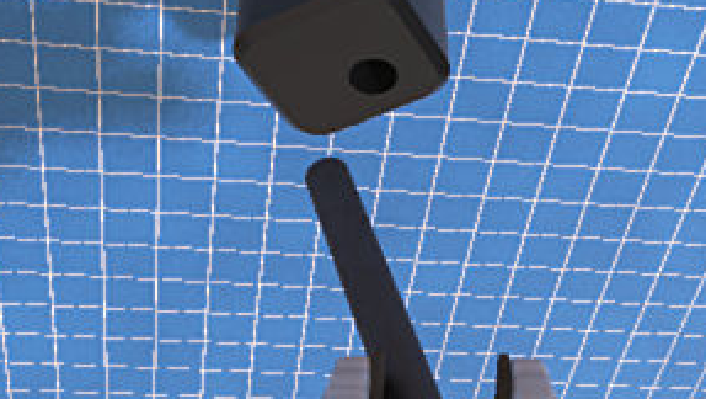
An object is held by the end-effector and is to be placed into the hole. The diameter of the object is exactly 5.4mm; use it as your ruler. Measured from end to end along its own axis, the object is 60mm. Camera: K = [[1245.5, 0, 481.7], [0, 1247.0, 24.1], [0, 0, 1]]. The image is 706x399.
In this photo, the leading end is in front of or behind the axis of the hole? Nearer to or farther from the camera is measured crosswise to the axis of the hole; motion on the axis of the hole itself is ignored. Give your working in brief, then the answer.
Leading end at (326, 174), hole at (373, 76)
Gap along the axis ≈ 19.3 mm
Pushed straight in, it lands at (329, 66)
Its miss has a component of 10.5 px toward the viewer
Scale that way ≈ 5.5 px/mm
Offset = 10.5 / 5.5 = 1.9 mm
=> In front
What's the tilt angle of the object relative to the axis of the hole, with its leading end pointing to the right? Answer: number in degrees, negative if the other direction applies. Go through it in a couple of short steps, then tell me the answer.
Leading end at (326, 174)
30 mm back along its center line: (390, 342)
If it were straight, that would be at (320, 391)
The difference has a component of 69.5 px to the right
At about 9.86 px/mm, that's 69.5 / 9.86 = 7.0 mm
Its tail end leans asin(7.0 / 30) = 13° that way, so its leading end points to the left
=> -13
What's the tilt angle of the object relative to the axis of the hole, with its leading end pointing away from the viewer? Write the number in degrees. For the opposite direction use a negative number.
12
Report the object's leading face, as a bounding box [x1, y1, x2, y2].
[304, 155, 348, 192]
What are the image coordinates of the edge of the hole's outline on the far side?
(372, 94)
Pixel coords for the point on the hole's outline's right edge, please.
(397, 76)
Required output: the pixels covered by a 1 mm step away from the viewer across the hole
5.5
